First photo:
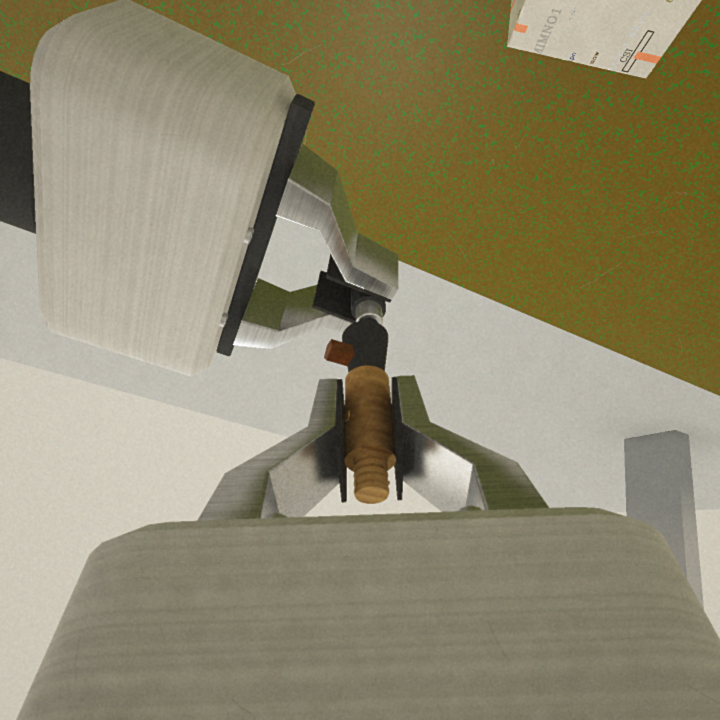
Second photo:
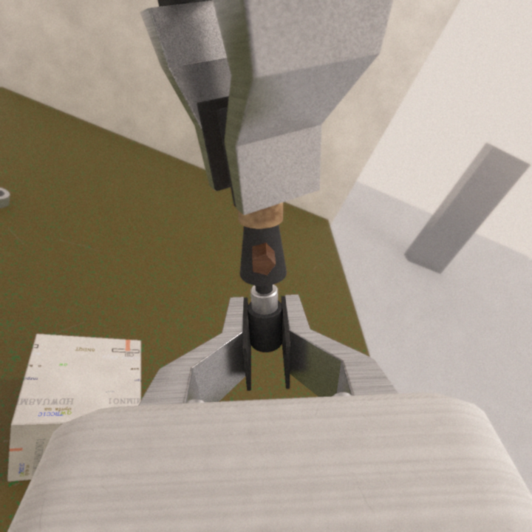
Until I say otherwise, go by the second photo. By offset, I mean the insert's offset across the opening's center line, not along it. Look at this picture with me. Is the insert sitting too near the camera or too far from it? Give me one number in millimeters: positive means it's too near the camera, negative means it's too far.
+1.8 mm
